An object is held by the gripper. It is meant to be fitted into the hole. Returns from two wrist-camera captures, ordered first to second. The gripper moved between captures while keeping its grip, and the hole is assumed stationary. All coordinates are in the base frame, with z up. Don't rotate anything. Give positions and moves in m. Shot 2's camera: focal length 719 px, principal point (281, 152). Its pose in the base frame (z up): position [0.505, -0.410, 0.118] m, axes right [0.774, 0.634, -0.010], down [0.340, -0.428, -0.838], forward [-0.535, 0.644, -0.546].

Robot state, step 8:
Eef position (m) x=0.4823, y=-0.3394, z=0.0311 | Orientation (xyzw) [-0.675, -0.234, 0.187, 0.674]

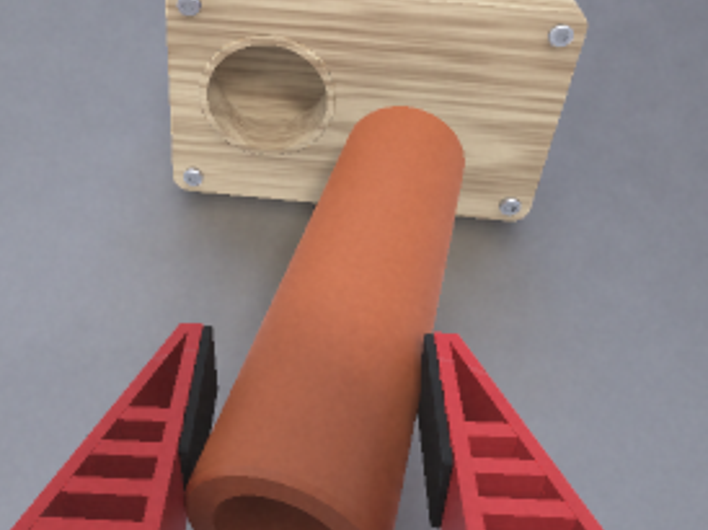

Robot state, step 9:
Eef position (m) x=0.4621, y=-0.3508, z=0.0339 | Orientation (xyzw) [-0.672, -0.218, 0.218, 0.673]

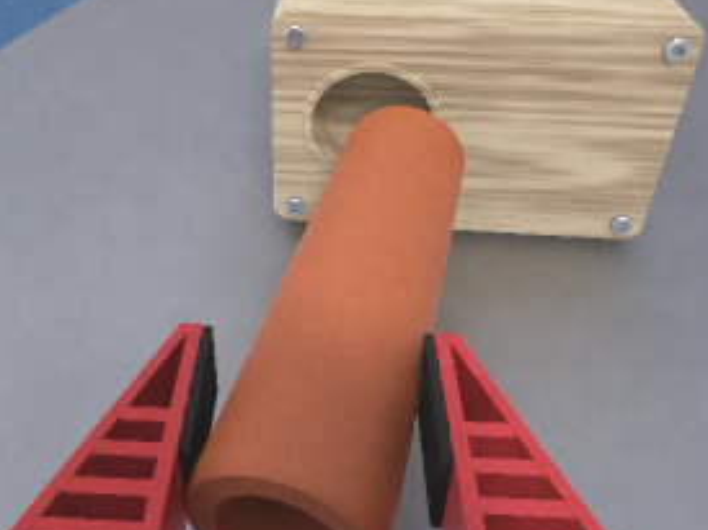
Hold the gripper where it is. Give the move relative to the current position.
x=0.0000, y=0.0000, z=0.0000
